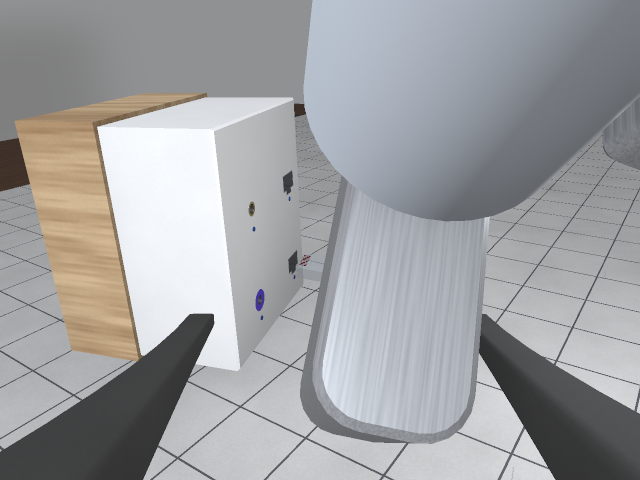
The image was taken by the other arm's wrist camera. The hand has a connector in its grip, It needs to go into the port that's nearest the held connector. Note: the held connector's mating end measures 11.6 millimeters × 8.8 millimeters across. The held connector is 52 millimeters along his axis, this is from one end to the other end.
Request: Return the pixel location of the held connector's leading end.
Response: (301, 264)

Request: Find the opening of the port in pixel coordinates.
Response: (293, 261)

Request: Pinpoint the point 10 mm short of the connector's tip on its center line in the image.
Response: (320, 268)

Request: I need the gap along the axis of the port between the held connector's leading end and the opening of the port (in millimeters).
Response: 4.8 mm

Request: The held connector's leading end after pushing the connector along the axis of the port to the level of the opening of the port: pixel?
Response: (292, 263)

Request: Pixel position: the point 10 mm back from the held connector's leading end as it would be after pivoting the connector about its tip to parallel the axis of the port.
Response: (320, 266)

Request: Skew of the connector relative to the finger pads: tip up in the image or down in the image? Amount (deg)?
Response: up, 4.0°

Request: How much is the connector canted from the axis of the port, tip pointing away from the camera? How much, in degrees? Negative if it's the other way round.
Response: -1.9

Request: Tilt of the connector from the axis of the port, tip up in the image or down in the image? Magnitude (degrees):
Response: up, 4.9°

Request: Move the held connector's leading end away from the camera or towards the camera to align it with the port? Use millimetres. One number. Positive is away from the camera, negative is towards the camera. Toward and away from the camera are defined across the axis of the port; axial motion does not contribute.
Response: 1.2

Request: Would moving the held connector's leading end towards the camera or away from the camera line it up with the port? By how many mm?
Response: away, 1.2 mm
